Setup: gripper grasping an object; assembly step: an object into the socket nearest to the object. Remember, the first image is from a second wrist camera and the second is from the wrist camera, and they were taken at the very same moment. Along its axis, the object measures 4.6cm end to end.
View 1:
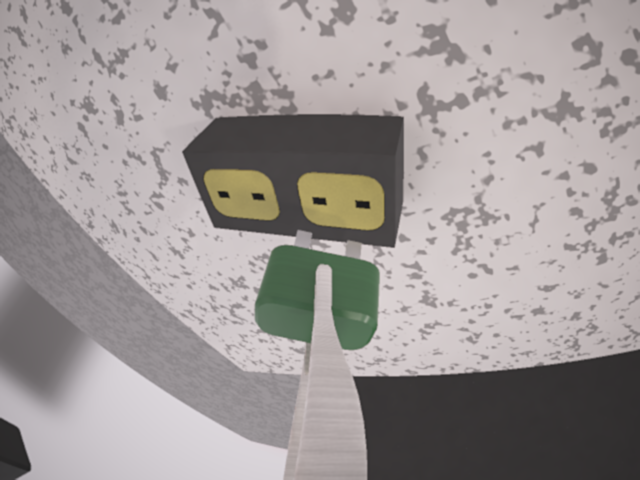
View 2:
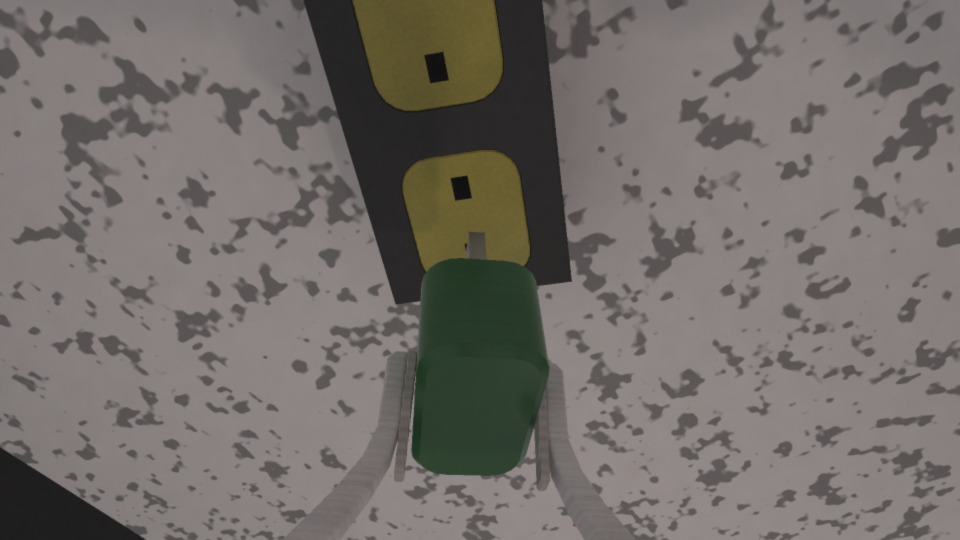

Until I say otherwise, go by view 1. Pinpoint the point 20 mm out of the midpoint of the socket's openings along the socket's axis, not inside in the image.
[330, 230]
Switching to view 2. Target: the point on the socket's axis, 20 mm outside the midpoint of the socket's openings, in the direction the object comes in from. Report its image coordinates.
[465, 257]
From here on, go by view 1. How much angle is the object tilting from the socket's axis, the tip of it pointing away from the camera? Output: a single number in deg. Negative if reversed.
4
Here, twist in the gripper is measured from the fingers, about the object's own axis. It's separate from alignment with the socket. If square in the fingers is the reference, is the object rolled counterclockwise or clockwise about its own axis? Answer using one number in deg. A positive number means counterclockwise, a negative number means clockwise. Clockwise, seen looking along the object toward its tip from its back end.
0
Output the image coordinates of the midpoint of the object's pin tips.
[329, 239]
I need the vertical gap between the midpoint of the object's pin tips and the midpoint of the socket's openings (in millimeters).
26.5 mm
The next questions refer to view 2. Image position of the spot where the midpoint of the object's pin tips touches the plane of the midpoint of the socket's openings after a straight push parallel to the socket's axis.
[473, 225]
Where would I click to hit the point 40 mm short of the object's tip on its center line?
[475, 398]
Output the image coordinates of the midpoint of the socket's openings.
[468, 221]
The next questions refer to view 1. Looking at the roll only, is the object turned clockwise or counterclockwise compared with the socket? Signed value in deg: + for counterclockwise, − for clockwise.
-16
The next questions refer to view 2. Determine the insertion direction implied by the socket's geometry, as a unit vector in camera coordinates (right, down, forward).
[0.01, -0.54, 0.84]
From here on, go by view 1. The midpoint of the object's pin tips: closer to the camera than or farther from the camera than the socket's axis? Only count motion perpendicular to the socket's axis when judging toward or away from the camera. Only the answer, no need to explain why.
Closer
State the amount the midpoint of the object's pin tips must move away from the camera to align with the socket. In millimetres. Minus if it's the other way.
1.7
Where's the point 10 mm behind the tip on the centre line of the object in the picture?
[326, 255]
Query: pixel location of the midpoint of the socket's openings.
[340, 202]
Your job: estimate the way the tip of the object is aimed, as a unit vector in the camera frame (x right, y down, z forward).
[0.14, -0.69, 0.71]
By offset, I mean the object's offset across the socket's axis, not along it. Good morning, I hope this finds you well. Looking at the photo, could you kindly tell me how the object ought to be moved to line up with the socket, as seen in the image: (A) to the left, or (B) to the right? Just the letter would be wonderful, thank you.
A
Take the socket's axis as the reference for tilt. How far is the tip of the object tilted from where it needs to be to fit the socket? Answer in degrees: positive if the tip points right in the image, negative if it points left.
-7°
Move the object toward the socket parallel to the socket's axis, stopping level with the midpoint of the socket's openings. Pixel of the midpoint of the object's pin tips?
[343, 200]
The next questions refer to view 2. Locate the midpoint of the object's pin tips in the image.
[470, 273]
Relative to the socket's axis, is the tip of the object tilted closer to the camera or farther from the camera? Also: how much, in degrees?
Closer, 8 deg
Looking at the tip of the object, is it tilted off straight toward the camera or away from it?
Toward
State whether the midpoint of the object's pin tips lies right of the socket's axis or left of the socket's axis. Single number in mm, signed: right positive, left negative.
1.6
